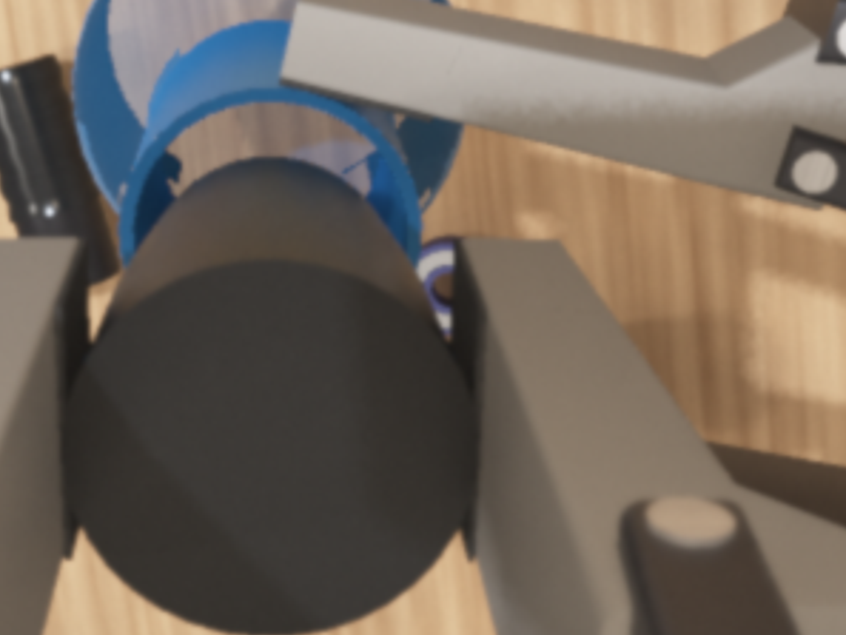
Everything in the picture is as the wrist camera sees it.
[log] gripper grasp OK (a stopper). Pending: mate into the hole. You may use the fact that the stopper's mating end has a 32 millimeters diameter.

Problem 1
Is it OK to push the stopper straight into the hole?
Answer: Yes. It's lined up and straight, so push it straight in.
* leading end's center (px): [270, 274]
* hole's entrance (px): [270, 236]
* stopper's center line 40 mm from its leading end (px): [270, 429]
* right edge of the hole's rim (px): [407, 237]
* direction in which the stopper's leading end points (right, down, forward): [0.00, -0.31, 0.95]
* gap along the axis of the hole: 13.5 mm
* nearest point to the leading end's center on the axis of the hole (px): [270, 274]
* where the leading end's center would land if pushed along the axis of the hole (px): [270, 236]
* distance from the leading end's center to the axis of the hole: 0.0 mm
